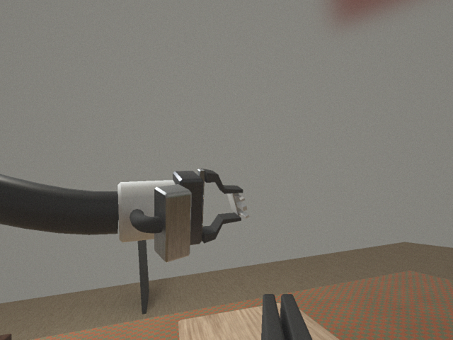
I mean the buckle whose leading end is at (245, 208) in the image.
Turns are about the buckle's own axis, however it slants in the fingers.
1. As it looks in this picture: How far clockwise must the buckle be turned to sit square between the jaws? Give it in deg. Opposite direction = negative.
19
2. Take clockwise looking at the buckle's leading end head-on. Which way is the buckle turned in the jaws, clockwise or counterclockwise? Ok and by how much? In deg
counterclockwise, 19°
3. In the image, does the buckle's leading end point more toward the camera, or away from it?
toward
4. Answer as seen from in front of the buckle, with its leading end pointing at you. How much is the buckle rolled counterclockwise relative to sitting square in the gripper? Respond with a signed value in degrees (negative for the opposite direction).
19
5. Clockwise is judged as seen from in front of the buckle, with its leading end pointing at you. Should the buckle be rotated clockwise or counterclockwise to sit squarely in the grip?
clockwise
